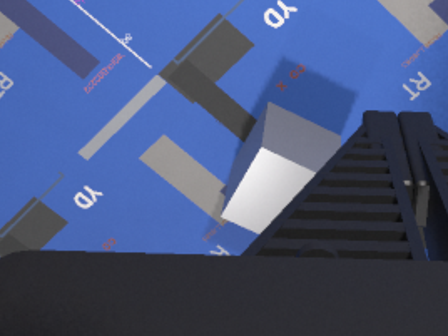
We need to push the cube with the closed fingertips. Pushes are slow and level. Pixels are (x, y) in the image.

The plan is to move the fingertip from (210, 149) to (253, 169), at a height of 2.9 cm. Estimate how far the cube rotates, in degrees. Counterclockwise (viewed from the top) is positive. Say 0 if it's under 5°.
0
